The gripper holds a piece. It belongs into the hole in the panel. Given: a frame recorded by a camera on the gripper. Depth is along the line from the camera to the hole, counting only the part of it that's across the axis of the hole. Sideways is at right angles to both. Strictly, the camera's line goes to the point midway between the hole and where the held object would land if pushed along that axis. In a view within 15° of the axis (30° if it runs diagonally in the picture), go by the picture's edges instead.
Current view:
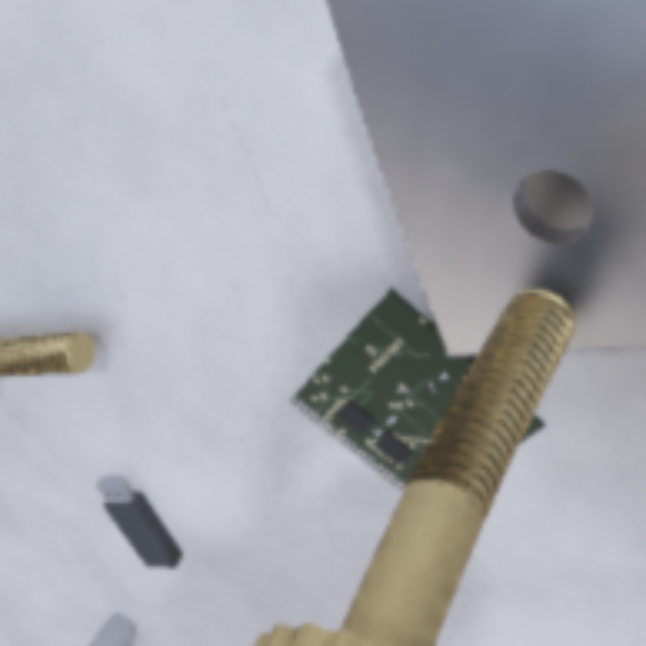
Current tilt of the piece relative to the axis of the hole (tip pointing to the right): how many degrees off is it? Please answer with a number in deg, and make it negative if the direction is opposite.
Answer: -1
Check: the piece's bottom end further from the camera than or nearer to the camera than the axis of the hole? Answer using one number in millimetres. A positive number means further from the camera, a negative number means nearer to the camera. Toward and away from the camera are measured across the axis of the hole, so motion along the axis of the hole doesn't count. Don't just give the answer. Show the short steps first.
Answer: Tip at x=541, y=317, hole at x=552, y=207
Gap along the axis ≈ 2.7 mm
Pushed straight in, it lands at x=547, y=307
Its miss has a component of 87.5 px further from the camera
Scale that way ≈ 5.26 px/mm
Offset = 87.5 / 5.26 = 16.6 mm
=> 16.6
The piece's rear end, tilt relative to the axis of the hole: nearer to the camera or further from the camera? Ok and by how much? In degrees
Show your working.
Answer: If it were straight, the piece would be seen about 41° from end-on
It's seen about 44° from end-on
Its rear end leans 44 - 41 = 3° further from the camera, so its tip points nearer to the camera
=> further, 3 degrees
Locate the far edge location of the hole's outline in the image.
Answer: x=533, y=236
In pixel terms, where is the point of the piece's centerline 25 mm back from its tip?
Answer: x=481, y=430
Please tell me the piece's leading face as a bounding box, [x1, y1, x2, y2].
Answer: [507, 288, 576, 345]
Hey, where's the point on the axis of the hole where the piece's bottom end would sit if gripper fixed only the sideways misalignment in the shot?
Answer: x=546, y=216
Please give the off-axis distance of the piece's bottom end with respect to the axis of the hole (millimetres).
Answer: 18.5 mm
